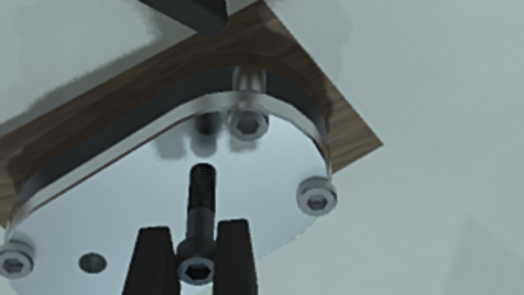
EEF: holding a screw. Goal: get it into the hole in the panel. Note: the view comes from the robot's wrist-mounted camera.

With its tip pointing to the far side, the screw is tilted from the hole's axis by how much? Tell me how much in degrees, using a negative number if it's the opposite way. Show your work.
Tip at (203, 171)
10 mm back along its center line: (200, 223)
If it were straight, that would be at (199, 217)
The difference has a component of 5.4 px to the far side
At about 5.68 px/mm, that's 5.4 / 5.68 = 1.0 mm
Its back end leans asin(1.0 / 10) = 6° that way, so its tip points to the near side
Answer: -6
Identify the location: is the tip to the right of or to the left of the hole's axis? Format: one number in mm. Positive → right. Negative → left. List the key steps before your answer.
Tip at (203, 171), hole at (92, 263)
Gap along the axis ≈ 3.8 mm
Pushed straight in, it lands at (204, 155)
Its miss has a component of 96.1 px right
Scale that way ≈ 6.72 px/mm
Offset = 96.1 / 6.72 = 14.3 mm
Answer: 14.3
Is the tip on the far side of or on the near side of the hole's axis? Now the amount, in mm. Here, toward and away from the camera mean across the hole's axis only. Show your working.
Tip at (203, 171), hole at (92, 263)
Gap along the axis ≈ 3.8 mm
Pushed straight in, it lands at (204, 155)
Its miss has a component of 119.0 px to the near side
Scale that way ≈ 5.17 px/mm
Offset = 119.0 / 5.17 = 23.0 mm
Answer: Near side, 23.0 mm
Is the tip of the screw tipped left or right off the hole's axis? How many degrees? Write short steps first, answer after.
Tip at (203, 171)
10 mm back along its center line: (200, 223)
If it were straight, that would be at (199, 217)
The difference has a component of 1.8 px right
At about 7.34 px/mm, that's 1.8 / 7.34 = 0.2 mm
Its back end leans asin(0.2 / 10) = 1° that way, so its tip points left
Answer: Left, 1°
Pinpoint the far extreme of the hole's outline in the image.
(91, 273)
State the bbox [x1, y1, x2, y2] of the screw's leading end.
[189, 161, 217, 181]
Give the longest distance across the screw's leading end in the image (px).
28 px
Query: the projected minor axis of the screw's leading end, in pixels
20 px
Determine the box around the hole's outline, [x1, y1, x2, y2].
[78, 252, 106, 273]
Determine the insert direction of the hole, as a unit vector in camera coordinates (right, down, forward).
[-0.07, -0.48, 0.87]
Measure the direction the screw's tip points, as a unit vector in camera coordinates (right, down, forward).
[-0.08, -0.56, 0.82]
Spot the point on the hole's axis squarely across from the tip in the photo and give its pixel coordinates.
(89, 281)
